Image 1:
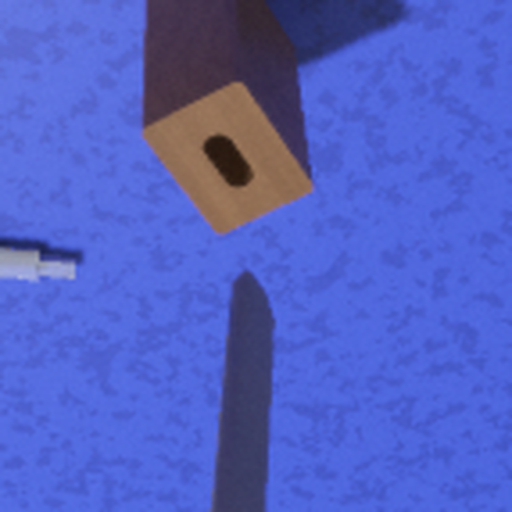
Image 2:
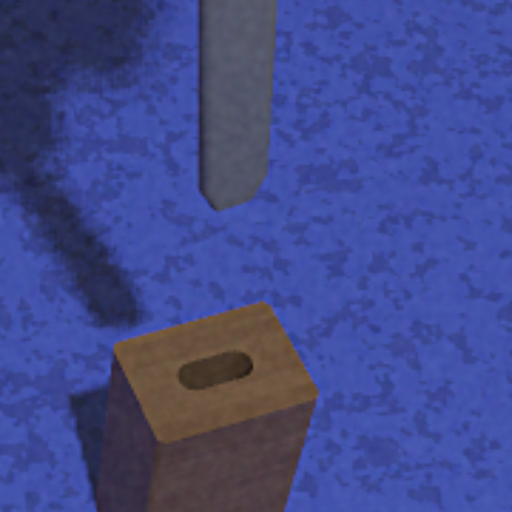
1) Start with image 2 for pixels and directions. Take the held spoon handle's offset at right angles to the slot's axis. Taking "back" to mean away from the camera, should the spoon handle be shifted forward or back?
forward
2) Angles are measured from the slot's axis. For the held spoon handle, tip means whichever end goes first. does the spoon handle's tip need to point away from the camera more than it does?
no
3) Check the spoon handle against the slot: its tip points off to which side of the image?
Right
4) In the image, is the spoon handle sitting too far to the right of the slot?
No
